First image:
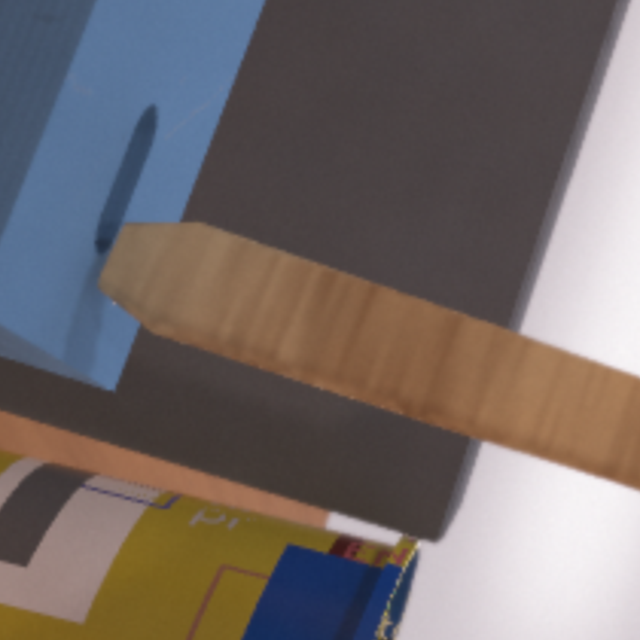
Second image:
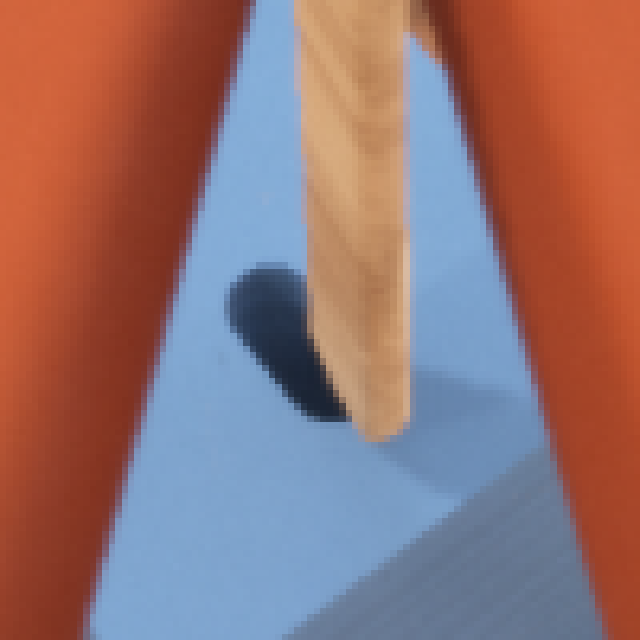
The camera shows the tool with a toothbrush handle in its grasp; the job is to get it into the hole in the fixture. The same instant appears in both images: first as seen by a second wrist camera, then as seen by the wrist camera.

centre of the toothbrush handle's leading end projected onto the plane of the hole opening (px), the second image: (360, 409)
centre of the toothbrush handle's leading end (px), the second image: (360, 402)
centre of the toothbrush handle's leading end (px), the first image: (113, 255)
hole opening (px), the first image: (126, 179)
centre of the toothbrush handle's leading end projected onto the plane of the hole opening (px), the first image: (99, 251)
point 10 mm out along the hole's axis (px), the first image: (279, 233)

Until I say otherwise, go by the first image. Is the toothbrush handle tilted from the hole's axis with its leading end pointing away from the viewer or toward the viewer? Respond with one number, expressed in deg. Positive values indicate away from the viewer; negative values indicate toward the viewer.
1
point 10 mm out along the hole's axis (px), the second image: (299, 257)
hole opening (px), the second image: (301, 342)
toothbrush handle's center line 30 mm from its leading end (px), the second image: (352, 134)

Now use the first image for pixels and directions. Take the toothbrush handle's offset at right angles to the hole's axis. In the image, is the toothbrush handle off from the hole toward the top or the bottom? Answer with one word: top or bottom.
bottom

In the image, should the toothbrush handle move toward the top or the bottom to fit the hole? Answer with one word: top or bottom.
top
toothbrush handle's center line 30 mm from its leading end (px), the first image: (550, 403)

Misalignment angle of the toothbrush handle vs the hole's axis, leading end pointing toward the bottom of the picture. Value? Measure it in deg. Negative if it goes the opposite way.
0

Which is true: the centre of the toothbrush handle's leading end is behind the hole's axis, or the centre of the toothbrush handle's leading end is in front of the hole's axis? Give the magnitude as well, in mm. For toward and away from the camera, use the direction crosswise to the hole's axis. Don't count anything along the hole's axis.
in front, 1 mm

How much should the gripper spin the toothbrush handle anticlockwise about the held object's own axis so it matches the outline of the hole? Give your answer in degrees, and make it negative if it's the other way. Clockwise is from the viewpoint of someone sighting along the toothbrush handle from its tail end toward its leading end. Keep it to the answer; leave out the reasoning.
11

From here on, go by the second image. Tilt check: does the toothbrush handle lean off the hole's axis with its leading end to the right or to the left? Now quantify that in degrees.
right, 1°

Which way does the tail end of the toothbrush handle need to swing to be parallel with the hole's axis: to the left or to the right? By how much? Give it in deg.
right, 1°
